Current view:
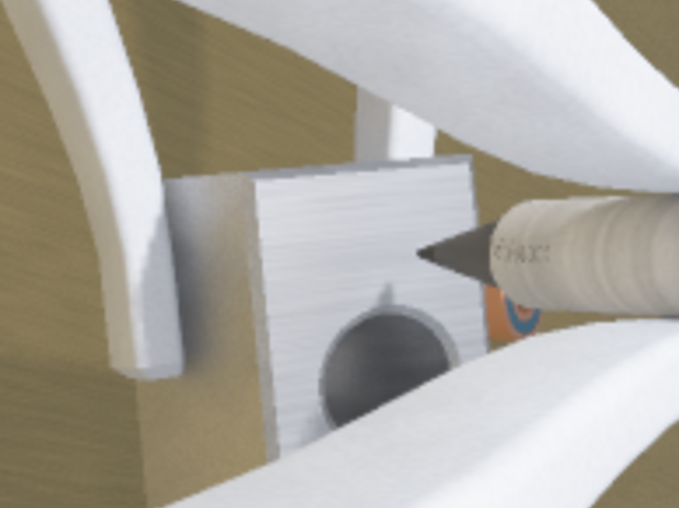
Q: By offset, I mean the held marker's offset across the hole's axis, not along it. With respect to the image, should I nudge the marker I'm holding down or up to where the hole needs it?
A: down
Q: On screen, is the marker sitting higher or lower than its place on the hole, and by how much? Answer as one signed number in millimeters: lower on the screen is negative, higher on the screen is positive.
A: +17.3 mm
